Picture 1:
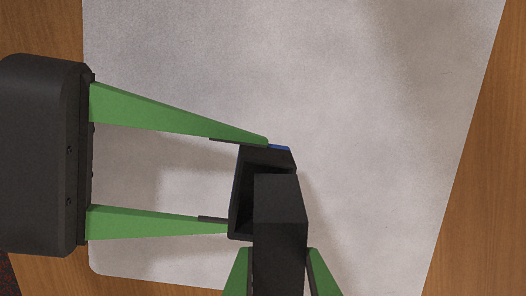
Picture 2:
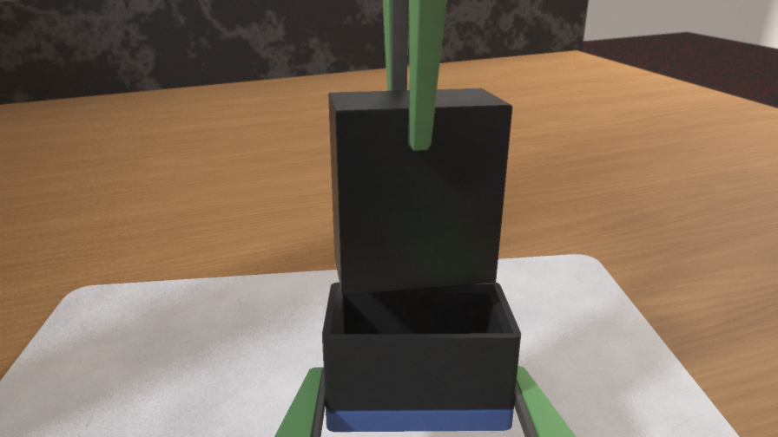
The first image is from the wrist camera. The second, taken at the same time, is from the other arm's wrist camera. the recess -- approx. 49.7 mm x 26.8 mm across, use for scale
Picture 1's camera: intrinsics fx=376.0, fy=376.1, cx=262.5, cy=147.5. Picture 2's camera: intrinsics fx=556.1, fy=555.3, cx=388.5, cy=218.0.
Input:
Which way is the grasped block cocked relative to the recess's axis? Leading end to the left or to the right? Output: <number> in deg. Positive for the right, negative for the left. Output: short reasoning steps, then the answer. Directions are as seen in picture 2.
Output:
Leading end at [411, 269]
30 mm back along its center line: [414, 182]
If it were straight, that would be at [413, 180]
The difference has a component of 0.7 px to the right
At about 3.3 px/mm, that's 0.7 / 3.3 = 0.2 mm
Its rear end leans asin(0.2 / 30) = 0° that way
Final answer: 0
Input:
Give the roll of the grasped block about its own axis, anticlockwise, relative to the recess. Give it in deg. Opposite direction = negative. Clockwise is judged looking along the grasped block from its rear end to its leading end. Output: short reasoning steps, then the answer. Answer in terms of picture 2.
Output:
Across its leading end, its midline runs from [337, 275] to [482, 263]
Matched to the recess, that would run from [337, 269] to [485, 269]
So it's rolled about 9° anticlockwise
Final answer: +9
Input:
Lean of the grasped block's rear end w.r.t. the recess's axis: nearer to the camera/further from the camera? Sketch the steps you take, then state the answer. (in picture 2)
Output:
If it were straight, the grasped block would be seen about 64° from end-on
It's seen about 61° from end-on
Its rear end leans 64 - 61 = 3° nearer to the camera, so its leading end points further from the camera
Final answer: nearer
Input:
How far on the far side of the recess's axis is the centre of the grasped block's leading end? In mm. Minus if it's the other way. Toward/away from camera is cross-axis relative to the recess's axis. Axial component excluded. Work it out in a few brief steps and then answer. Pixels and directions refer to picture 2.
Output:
Picture 2: leading end at [411, 269], recess at [418, 307]
Picture 1: leading end at [274, 209], recess at [261, 203]
Let g be the gap along the axis, d the offset away from picture 2's camera, and s the offset to the right in picture 2
s ≈ -2.3 mm
In picture 2 it looks 12.1 mm out along the axis: 0.87 g + 0.5 d = 12.1
In picture 1 it looks 7.6 mm across the axis (right is positive): 0.94 d - 0.35 s = 7.6
Solving: g = 9.8 mm, d = 7.2 mm
Final answer: +7.2
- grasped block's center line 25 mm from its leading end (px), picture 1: [276, 232]
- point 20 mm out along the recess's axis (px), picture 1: [263, 219]
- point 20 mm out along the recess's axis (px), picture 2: [419, 249]
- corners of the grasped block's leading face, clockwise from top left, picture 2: [334, 257], [471, 246], [496, 282], [341, 296]
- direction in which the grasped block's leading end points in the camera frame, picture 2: [-0.01, 0.92, 0.40]
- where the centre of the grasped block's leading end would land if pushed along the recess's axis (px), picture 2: [411, 296]
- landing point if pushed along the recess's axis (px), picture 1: [273, 202]
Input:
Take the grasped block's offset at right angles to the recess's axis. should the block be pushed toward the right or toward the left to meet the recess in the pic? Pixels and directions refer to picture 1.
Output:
toward the left
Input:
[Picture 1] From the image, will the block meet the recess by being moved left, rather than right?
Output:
Yes
